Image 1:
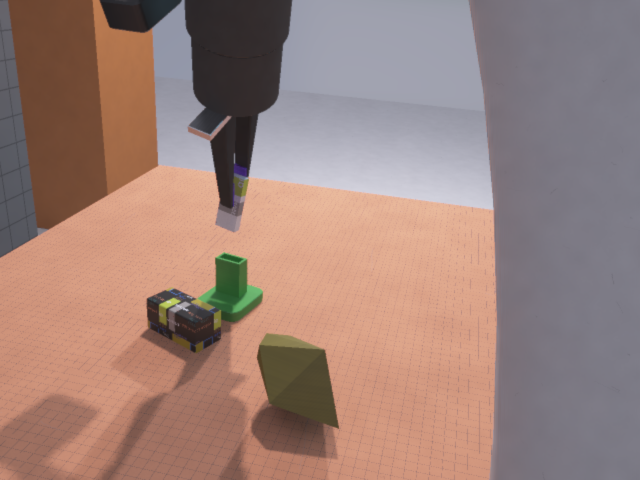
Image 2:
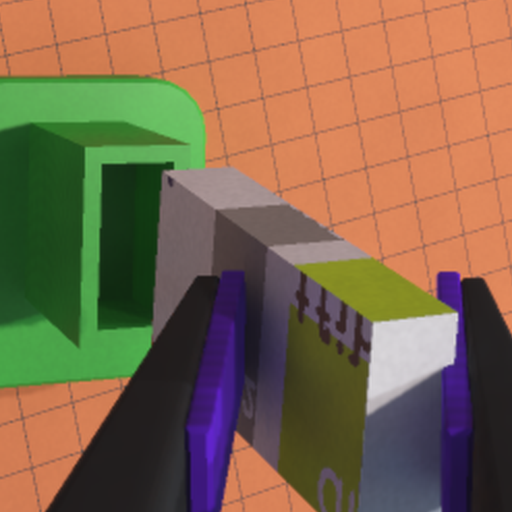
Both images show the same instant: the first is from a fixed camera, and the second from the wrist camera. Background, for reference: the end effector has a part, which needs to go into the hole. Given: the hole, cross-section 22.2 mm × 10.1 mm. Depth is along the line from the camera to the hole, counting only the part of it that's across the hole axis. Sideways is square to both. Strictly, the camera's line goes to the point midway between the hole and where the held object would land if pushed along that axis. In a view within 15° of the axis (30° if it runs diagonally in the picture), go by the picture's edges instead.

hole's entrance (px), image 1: (231, 258)
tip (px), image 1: (227, 227)
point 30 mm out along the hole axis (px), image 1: (231, 228)
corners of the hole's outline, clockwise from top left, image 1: (218, 257), (224, 253), (244, 258), (238, 262)
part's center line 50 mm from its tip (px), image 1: (236, 177)
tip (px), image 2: (191, 255)
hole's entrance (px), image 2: (136, 245)
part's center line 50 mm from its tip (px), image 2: (398, 423)
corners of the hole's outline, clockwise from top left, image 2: (101, 163), (174, 161), (169, 325), (96, 330)
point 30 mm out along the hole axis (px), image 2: (204, 285)
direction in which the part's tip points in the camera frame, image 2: [-0.49, -0.13, 0.86]
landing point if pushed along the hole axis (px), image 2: (122, 217)
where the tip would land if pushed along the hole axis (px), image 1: (226, 257)
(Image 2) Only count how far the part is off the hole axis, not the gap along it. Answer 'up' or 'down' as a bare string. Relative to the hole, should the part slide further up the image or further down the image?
down
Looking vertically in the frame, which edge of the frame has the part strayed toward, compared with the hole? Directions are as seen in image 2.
The top edge
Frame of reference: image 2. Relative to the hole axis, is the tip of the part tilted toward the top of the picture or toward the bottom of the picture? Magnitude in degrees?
up, 5°
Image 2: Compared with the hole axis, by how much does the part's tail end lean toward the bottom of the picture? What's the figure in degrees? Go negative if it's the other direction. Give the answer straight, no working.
5
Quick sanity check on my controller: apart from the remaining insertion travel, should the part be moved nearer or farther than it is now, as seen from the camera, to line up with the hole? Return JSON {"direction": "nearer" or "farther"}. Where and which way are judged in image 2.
{"direction": "farther"}
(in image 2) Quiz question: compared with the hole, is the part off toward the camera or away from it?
Toward it
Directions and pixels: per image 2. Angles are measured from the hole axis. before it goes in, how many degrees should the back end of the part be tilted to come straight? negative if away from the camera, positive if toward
+9°
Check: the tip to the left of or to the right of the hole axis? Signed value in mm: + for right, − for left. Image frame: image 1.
-4
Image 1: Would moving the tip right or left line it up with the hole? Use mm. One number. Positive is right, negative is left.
4
